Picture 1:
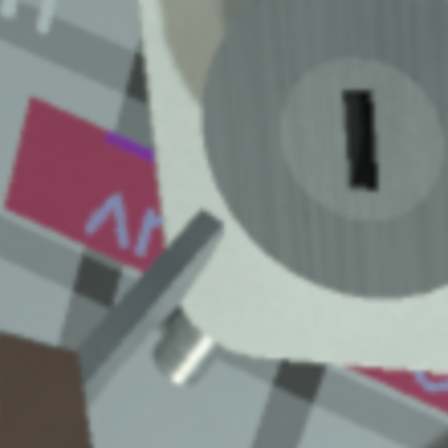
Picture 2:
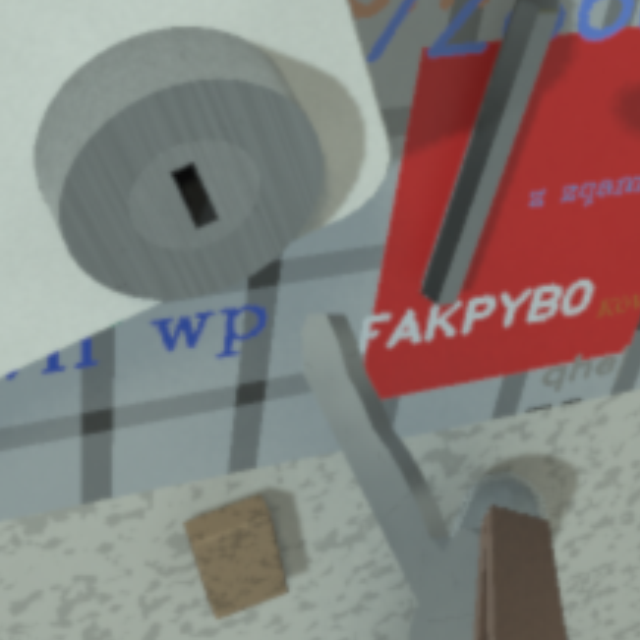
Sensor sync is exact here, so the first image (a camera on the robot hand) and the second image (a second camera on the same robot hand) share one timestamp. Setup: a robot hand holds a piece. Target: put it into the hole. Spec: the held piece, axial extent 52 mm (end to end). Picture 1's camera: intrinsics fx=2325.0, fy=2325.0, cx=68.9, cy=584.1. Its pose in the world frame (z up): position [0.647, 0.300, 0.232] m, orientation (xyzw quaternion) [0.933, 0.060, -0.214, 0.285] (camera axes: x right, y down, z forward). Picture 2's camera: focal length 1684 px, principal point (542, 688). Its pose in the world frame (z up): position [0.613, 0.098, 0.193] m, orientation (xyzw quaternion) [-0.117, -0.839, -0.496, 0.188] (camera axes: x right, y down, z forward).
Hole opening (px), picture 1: (361, 140)
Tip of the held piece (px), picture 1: (206, 238)
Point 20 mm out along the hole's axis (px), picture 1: (270, 237)
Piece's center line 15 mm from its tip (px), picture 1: (127, 329)
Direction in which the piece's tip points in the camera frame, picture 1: [0.41, -0.54, 0.73]
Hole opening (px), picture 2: (195, 196)
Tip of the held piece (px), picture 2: (314, 323)
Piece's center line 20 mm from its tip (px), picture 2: (389, 471)
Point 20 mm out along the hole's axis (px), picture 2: (265, 331)
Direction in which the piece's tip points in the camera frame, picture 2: [-0.41, -0.78, 0.47]
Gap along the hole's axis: 21 mm
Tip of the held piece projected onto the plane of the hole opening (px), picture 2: (236, 179)
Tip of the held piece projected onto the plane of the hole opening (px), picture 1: (307, 135)
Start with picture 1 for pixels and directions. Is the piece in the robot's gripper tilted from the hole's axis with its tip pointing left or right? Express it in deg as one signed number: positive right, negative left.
-1.2
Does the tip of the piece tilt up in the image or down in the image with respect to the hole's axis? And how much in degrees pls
2.0° up
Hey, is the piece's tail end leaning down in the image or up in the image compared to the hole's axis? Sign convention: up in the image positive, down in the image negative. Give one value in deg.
-2.0
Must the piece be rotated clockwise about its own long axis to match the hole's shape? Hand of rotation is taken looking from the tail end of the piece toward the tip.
No
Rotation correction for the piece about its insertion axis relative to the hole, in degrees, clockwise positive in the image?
-32.5
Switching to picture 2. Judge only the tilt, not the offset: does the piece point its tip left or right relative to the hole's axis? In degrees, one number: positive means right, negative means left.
0.8
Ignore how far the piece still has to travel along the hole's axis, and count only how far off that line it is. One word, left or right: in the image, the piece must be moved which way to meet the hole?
left
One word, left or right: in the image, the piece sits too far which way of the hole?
right
